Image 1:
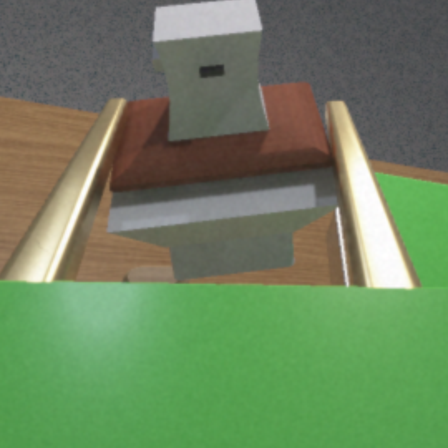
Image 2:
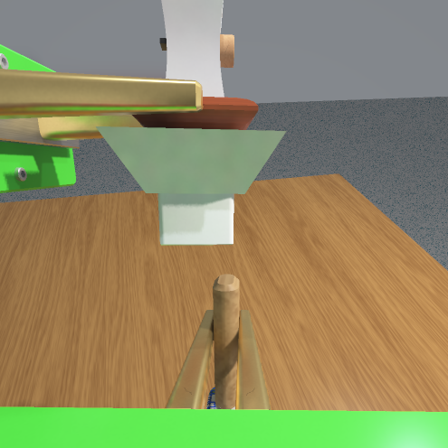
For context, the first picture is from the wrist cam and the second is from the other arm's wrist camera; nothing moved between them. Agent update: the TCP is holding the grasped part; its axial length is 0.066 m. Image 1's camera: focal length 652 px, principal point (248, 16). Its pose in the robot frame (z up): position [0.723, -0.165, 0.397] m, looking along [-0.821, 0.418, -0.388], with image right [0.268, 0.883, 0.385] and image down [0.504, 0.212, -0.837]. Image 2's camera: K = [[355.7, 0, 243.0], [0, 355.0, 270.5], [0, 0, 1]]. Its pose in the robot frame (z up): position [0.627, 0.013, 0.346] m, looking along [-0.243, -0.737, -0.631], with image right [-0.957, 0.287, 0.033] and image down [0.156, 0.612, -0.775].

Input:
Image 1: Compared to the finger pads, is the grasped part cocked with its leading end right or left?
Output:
right
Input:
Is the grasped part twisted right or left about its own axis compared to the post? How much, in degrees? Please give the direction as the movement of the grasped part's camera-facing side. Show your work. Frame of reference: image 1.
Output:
Across its leading end, its midline runs from (174, 249) to (288, 235)
Matched to the post, that would run from (174, 244) to (289, 240)
So it's rolled about 7° right
So: right, 7 degrees
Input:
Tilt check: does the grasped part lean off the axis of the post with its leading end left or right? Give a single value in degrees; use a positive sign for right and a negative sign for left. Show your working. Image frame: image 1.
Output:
Leading end at (231, 242)
50 mm back along its center line: (213, 80)
If it were straight, that would be at (225, 80)
The difference has a component of 11.7 px left
At about 4.38 px/mm, that's 11.7 / 4.38 = 2.7 mm
Its back end leans asin(2.7 / 50) = 3° that way, so its leading end points right
So: 3
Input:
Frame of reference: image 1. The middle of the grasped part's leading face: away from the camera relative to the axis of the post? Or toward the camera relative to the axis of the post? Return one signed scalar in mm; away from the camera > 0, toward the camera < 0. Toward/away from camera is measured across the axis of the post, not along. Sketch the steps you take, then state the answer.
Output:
Image 1: leading end at (231, 242), post at (154, 275)
Image 2: leading end at (198, 238), post at (226, 279)
Let g be the gap along the axis, d the offset away from image 1's camera, and s the offset to the right in image 1
s ≈ 21.8 mm
In image 1 it looks 4.6 mm out along the axis: 0.68 g + 0.73 d - 0.06 s = 4.6
In image 2 it looks 13.5 mm out along the axis: 0.96 g + 0.03 d - 0.29 s = 13.5
Solving: g = 21.0 mm, d = -11.5 mm
So: -11.5
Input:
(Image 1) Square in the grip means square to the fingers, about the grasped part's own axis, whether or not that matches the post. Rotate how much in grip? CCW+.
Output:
-7°
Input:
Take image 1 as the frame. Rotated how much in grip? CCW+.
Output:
+7°
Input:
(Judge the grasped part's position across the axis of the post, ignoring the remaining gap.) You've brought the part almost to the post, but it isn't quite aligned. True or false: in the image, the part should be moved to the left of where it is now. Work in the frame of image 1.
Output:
True
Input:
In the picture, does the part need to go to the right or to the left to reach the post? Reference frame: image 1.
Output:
It needs to go to the left.
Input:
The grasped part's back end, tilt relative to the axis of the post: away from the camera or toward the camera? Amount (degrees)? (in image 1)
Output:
away, 1 degree
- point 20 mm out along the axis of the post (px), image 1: (148, 223)
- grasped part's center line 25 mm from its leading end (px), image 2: (196, 159)
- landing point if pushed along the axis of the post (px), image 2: (200, 298)
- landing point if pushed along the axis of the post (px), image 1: (234, 298)
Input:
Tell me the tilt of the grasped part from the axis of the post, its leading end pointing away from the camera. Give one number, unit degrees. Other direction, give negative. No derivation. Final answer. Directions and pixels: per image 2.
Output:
-3
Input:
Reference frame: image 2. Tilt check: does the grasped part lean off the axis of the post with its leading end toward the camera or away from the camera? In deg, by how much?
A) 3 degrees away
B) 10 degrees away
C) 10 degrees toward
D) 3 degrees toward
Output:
D
